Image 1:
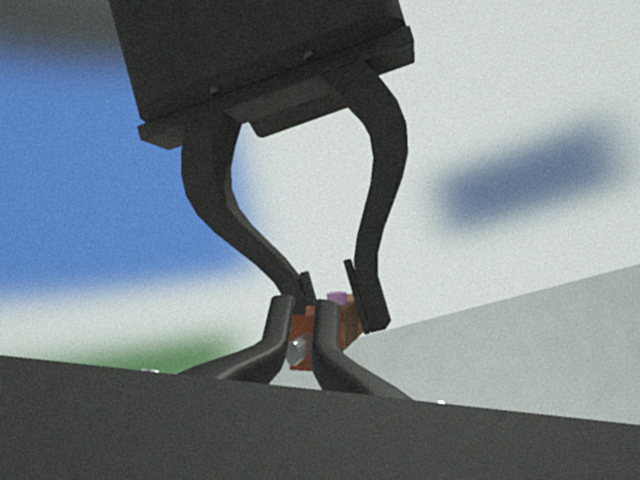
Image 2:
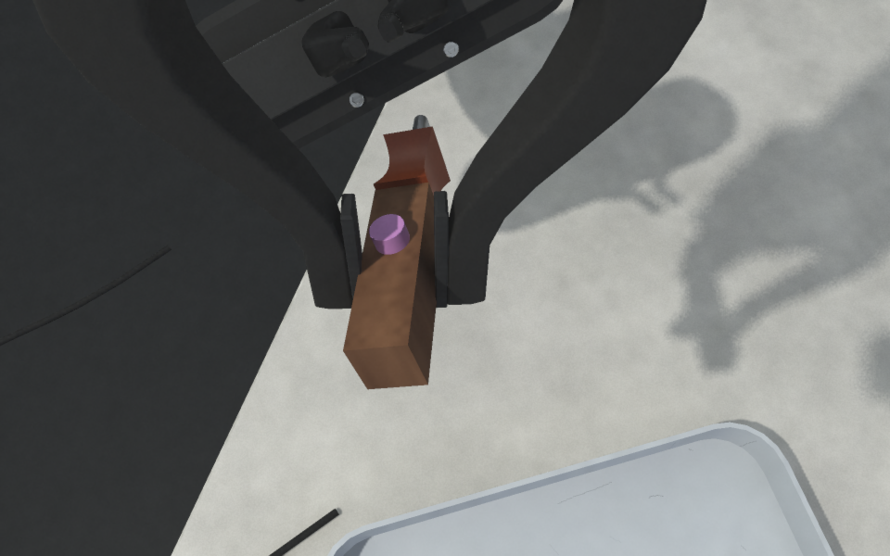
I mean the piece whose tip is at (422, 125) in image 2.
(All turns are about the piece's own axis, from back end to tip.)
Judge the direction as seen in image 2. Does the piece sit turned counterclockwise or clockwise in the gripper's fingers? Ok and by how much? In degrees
Counterclockwise, 15°

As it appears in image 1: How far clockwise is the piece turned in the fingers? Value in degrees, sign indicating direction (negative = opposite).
15

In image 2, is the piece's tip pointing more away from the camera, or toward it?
Away
